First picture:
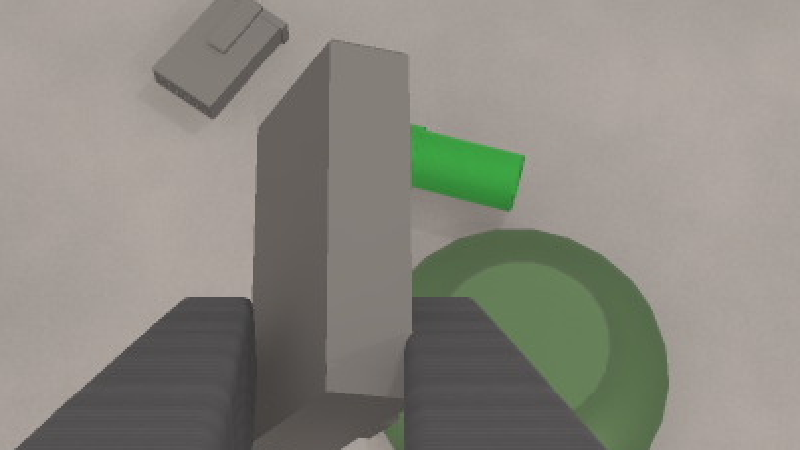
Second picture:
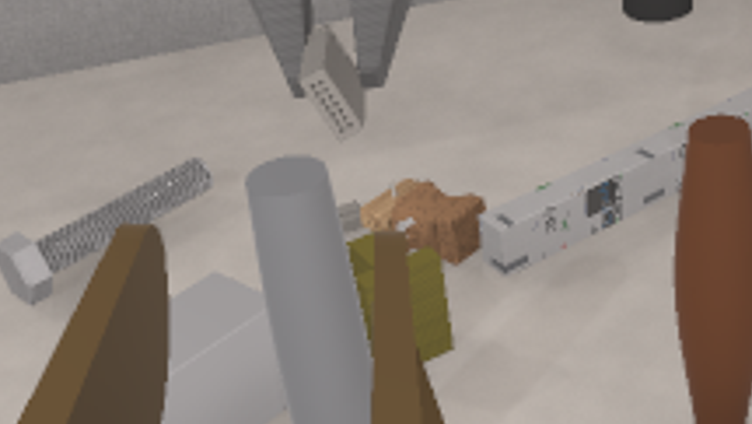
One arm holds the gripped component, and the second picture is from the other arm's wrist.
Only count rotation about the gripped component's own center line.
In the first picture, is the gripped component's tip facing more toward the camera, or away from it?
Away
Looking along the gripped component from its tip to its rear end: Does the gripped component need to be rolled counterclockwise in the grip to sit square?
No
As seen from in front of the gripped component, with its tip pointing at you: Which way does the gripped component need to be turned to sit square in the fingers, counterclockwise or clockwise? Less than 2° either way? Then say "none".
Clockwise
